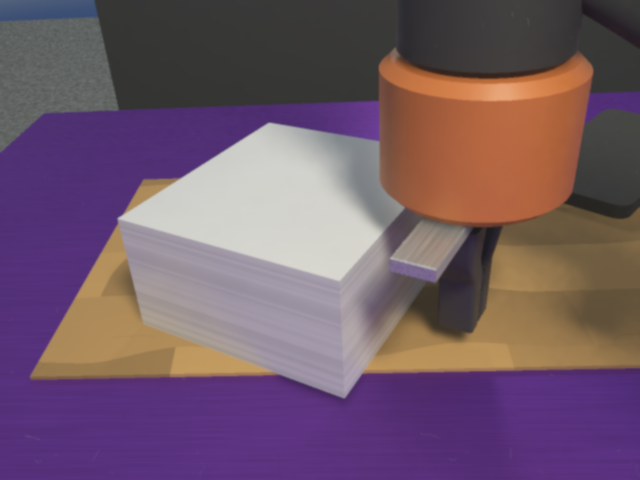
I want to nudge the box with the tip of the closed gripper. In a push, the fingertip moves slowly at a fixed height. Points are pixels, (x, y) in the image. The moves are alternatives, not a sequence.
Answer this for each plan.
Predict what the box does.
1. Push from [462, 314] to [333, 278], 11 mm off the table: It slides along with almost no turn.
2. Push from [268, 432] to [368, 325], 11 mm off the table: It slides, and turns counterclockwise by about 30° (seen from above).
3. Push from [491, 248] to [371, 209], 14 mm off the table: It slides, and turns counterclockwise by about 30° (seen from above).
